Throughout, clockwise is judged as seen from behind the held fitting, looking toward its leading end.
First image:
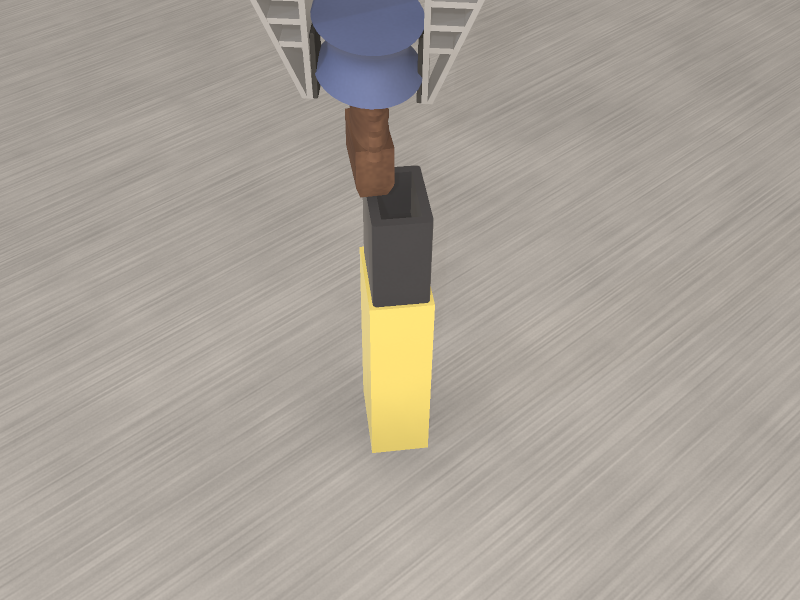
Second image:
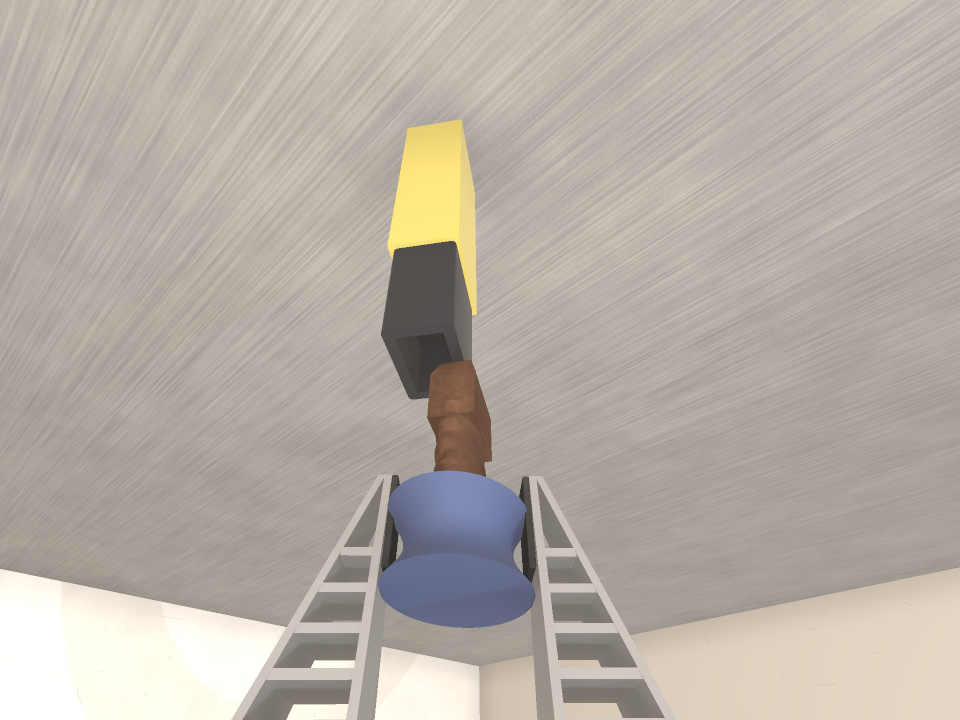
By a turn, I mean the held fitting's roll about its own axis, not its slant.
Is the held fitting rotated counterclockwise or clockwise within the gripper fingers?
counterclockwise
